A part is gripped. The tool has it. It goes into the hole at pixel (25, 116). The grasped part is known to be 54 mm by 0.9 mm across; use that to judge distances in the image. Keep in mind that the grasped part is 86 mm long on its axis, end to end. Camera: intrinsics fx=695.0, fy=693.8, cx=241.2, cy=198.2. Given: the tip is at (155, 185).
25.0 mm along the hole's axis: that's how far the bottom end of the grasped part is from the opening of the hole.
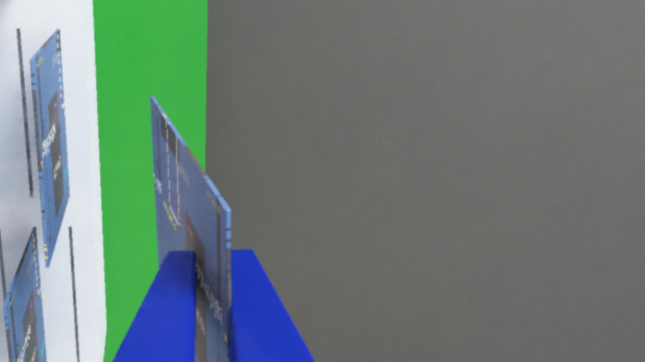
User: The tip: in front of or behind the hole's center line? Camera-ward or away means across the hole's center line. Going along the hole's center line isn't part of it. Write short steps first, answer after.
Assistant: Tip at (155, 185), hole at (25, 116)
Gap along the axis ≈ 25.0 mm
Pushed straight in, it lands at (155, 159)
Its miss has a component of 7.1 px away from the viewer
Scale that way ≈ 2.99 px/mm
Offset = 7.1 / 2.99 = 2.4 mm
So: Behind
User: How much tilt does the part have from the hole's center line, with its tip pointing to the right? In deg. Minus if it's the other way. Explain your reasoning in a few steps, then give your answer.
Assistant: Tip at (155, 185)
50 mm back along its center line: (189, 259)
If it were straight, that would be at (158, 261)
The difference has a component of 30.3 px to the right
At about 4.34 px/mm, that's 30.3 / 4.34 = 7.0 mm
Its rear end leans asin(7.0 / 50) = 8° that way, so its tip points to the left
So: -8
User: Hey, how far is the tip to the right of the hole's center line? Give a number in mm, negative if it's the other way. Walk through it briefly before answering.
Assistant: Tip at (155, 185), hole at (25, 116)
Gap along the axis ≈ 25.0 mm
Pushed straight in, it lands at (155, 159)
Its miss has a component of 136.1 px to the right
Scale that way ≈ 3.21 px/mm
Offset = 136.1 / 3.21 = 42.4 mm
So: 42.4
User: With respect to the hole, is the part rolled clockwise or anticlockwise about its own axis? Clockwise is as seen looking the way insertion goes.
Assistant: Anticlockwise
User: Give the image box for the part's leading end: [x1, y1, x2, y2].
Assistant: [150, 99, 161, 263]
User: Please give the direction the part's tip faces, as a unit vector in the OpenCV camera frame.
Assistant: [-0.27, -0.36, 0.89]
